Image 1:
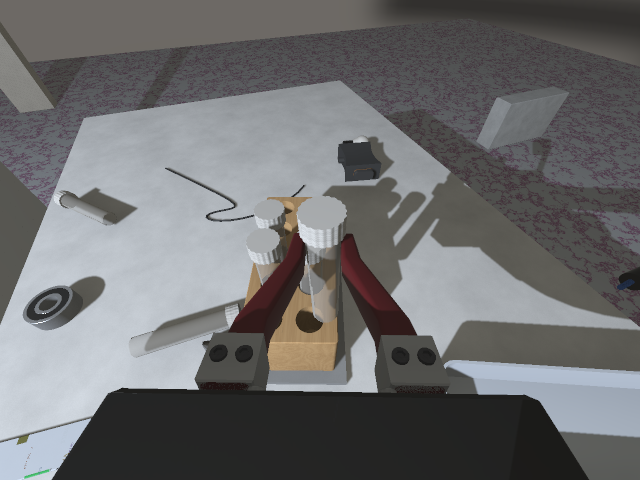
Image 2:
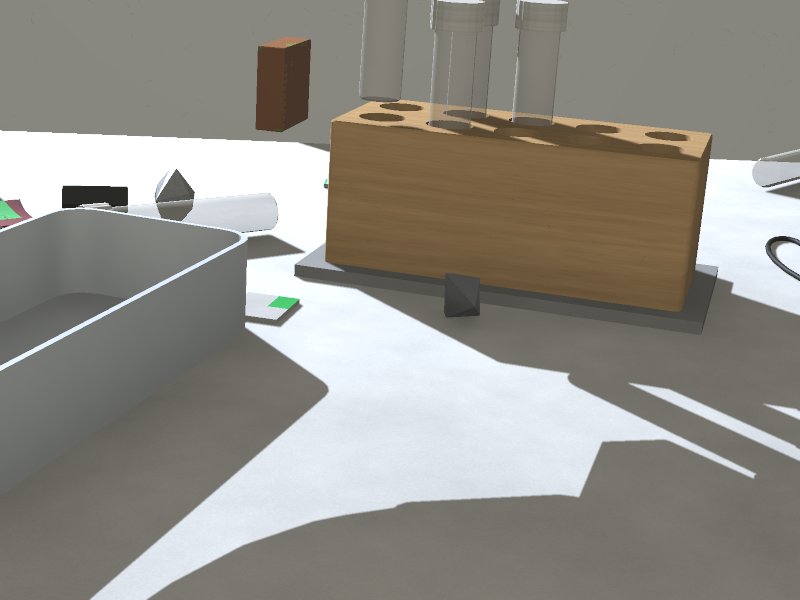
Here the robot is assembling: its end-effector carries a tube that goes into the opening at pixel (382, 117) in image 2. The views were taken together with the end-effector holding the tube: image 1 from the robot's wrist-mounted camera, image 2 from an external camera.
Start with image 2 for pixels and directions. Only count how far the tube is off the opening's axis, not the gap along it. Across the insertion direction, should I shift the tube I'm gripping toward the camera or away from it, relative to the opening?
I should shift it away from the camera.

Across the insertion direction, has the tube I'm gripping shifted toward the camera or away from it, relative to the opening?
It has shifted toward the camera.

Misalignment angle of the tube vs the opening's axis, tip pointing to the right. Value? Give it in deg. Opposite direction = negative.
-1
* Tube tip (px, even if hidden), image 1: x=325, y=311
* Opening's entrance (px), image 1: x=309, y=319
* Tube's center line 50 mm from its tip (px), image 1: x=324, y=274
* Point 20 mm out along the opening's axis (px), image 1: x=308, y=307
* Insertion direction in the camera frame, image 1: [0.00, 0.66, 0.75]
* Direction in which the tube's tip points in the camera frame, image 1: [0.03, 0.66, 0.75]
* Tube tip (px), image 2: x=379, y=99
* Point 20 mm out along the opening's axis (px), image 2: x=384, y=74
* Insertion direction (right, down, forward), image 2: [-0.06, 0.95, 0.31]
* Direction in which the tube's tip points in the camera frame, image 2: [-0.07, 0.96, 0.28]
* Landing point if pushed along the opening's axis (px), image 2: x=378, y=121
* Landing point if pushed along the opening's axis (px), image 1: x=325, y=317

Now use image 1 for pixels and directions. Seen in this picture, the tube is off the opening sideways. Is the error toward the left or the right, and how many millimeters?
Toward the right, 12.4 mm

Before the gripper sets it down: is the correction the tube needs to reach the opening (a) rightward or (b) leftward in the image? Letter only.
b
